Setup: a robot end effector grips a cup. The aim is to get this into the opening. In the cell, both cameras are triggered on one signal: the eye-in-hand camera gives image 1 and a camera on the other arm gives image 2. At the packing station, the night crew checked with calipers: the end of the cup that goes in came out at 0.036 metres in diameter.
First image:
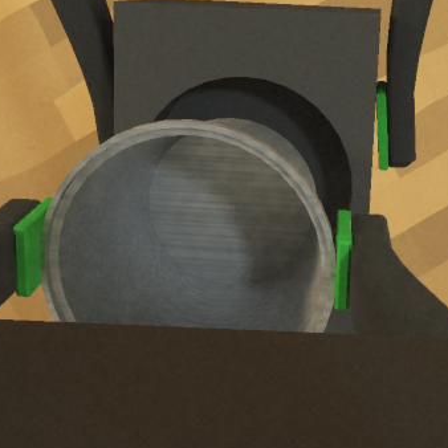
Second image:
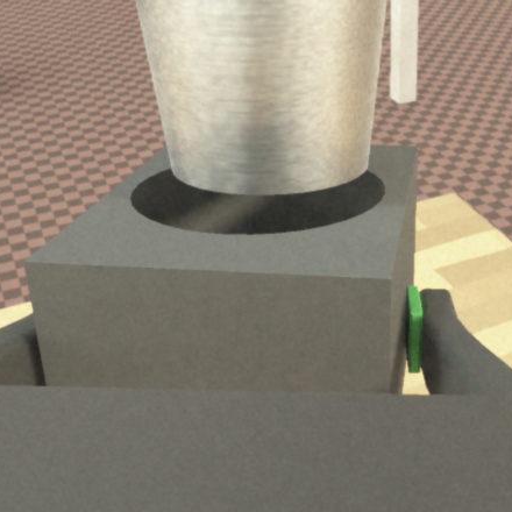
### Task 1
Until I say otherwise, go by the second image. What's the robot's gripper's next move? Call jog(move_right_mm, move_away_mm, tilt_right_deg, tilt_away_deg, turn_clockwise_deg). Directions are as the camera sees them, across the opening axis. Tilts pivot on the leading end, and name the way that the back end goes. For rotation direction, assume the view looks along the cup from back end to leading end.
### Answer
jog(-2.3, -2.4, 0, 0, 0)
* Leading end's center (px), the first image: [231, 203]
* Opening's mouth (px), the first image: [242, 186]
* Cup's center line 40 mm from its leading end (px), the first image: [193, 260]
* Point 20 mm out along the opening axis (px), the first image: [227, 209]
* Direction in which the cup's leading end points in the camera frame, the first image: [0.06, -0.23, 0.97]
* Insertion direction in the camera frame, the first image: [0.06, -0.23, 0.97]
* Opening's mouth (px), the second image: [260, 188]
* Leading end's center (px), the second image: [271, 164]
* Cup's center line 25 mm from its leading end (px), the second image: [264, 24]
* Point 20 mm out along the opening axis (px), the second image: [254, 79]
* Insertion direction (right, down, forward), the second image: [-0.01, 0.91, 0.42]
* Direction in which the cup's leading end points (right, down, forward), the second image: [-0.01, 0.91, 0.41]
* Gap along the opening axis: 4 mm
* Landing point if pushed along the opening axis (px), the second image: [272, 184]
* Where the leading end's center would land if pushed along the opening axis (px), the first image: [234, 199]
